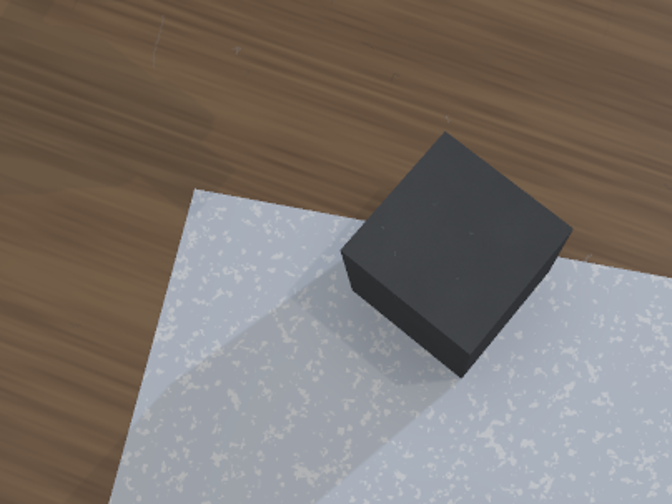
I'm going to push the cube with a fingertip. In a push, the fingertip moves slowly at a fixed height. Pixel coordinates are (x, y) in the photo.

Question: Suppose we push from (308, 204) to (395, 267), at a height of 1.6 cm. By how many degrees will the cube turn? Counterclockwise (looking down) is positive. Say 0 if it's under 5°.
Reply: 10
